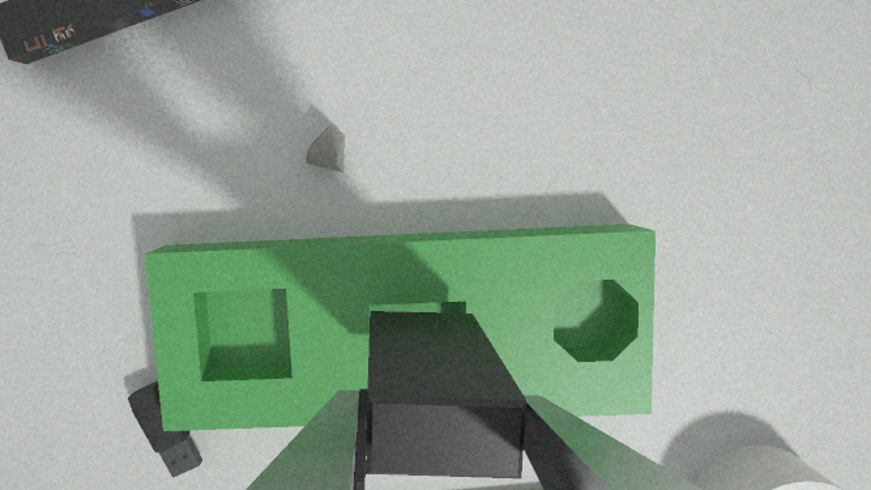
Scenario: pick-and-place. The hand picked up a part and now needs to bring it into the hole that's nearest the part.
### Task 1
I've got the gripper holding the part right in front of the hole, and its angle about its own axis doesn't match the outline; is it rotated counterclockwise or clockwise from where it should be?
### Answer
It's rotated 3.9° clockwise from where it should be.
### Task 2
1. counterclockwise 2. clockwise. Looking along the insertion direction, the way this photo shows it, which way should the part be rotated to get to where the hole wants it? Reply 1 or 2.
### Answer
1
